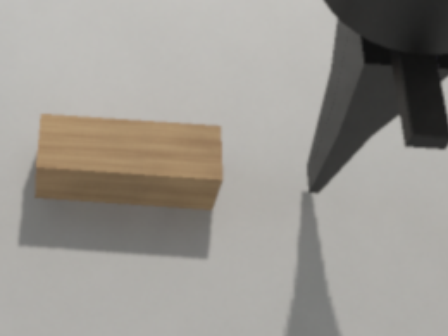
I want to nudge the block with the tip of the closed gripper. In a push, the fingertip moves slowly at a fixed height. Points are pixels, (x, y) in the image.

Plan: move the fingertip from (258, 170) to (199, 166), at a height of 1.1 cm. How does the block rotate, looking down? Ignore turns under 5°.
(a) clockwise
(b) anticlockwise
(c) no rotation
c
